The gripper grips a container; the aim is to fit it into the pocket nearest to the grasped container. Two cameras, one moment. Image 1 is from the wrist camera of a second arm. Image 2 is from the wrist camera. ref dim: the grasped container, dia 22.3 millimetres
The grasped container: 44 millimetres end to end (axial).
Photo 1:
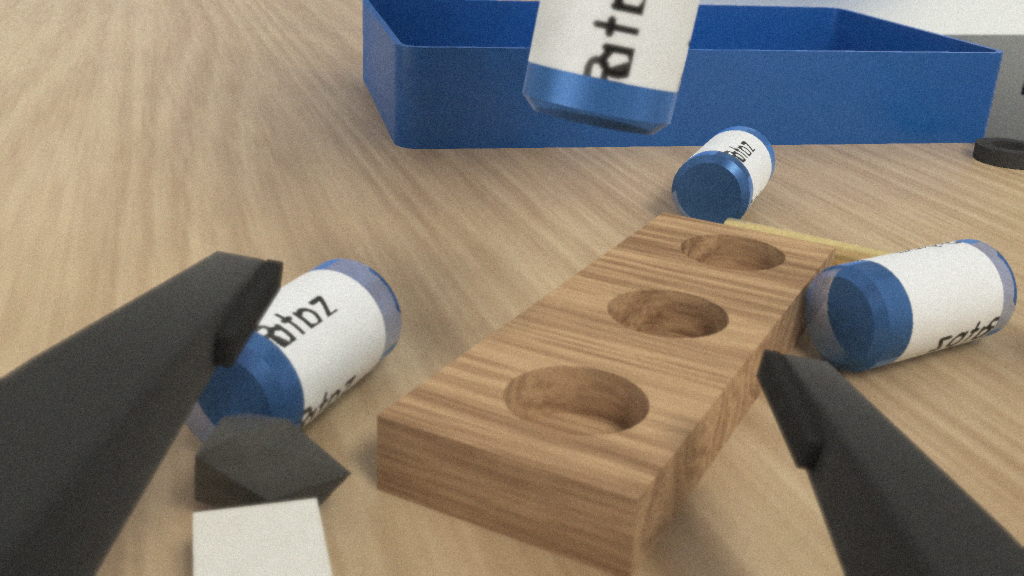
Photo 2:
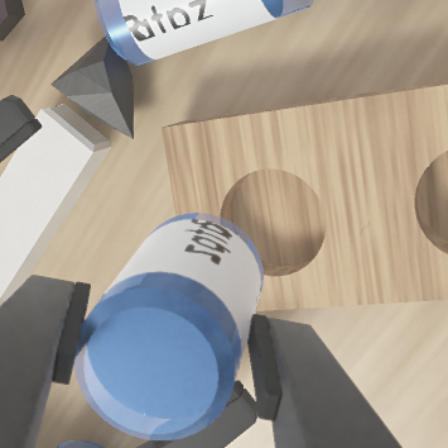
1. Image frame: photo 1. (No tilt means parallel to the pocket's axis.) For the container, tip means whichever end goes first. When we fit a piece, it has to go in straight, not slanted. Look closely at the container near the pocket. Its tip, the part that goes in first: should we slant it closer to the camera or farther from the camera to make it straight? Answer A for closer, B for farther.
B

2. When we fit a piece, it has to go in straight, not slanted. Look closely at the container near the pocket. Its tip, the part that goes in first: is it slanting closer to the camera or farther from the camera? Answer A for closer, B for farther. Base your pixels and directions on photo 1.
A

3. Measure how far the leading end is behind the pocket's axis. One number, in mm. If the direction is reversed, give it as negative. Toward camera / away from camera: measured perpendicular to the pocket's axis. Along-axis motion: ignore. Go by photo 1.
1

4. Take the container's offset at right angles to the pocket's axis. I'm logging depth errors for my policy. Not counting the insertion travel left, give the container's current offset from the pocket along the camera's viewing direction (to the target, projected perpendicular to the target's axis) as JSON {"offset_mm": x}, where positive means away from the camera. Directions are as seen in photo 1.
{"offset_mm": 1}

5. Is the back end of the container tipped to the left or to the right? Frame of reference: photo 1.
right

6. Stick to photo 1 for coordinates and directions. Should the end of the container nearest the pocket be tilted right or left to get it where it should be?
right
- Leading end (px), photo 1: (593, 120)
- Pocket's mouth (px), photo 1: (576, 398)
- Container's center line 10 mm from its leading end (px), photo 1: (608, 52)
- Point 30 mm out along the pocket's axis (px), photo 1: (590, 225)
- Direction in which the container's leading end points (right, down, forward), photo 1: [-0.20, 0.95, 0.25]
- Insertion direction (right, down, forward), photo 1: [-0.05, 0.93, 0.38]
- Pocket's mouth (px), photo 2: (271, 223)
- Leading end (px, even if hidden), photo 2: (201, 271)
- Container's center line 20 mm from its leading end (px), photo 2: (181, 310)
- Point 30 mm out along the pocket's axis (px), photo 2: (228, 255)
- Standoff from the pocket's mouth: 46 mm
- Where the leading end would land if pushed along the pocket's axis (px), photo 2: (273, 218)
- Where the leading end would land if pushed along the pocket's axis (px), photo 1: (572, 396)

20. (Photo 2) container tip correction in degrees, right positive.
11

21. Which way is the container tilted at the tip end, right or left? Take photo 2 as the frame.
Left
